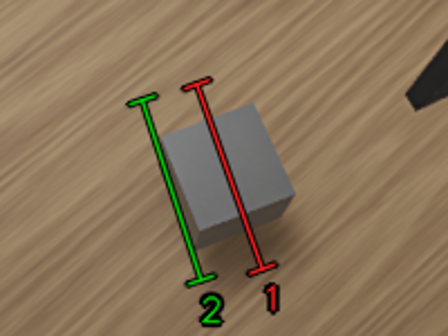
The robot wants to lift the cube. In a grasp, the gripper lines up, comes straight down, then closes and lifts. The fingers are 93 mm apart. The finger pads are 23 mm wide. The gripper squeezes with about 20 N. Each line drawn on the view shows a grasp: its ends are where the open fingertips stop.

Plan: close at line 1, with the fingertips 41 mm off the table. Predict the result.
It's held firmly, and lifts cleanly.
